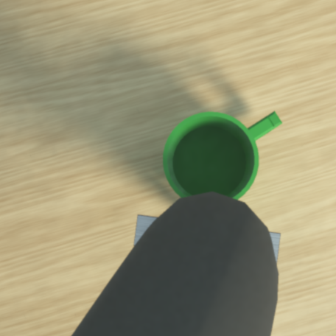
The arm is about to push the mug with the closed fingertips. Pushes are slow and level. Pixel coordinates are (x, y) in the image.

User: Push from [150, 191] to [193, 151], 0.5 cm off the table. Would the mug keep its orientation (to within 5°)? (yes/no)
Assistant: no
